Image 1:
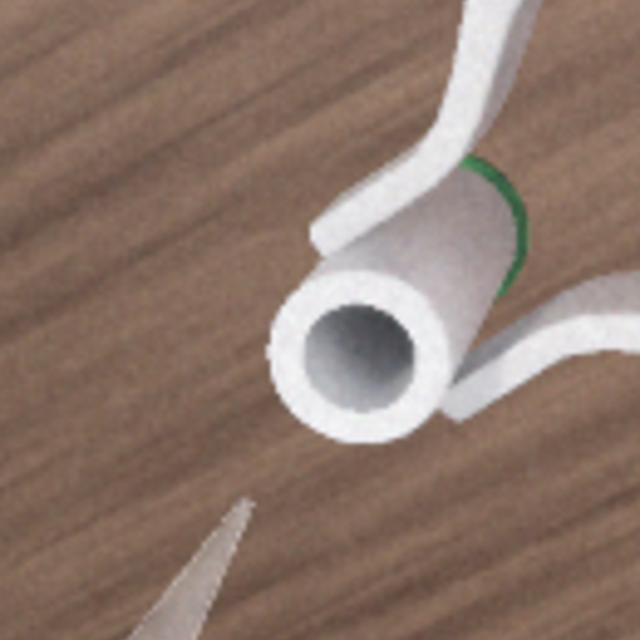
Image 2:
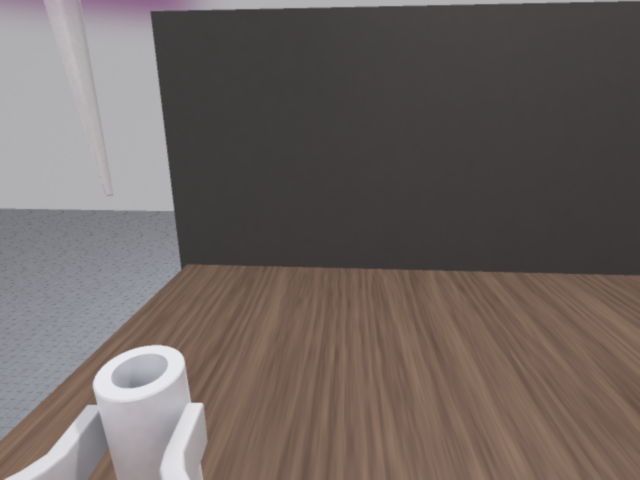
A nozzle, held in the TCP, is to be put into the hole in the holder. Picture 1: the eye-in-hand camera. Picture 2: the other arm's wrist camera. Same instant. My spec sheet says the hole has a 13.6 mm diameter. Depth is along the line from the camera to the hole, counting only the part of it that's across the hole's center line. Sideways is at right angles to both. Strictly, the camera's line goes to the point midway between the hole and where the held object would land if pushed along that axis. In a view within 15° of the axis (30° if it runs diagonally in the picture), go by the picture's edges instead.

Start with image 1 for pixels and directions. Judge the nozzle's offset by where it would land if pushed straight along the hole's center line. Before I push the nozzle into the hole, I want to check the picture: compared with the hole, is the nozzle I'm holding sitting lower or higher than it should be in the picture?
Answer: higher
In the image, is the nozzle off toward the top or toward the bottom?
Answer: Top
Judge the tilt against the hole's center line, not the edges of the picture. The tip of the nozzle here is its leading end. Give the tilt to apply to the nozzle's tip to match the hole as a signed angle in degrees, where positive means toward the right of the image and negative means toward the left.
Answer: +3°
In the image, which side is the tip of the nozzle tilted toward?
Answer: Left
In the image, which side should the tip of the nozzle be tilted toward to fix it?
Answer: Right
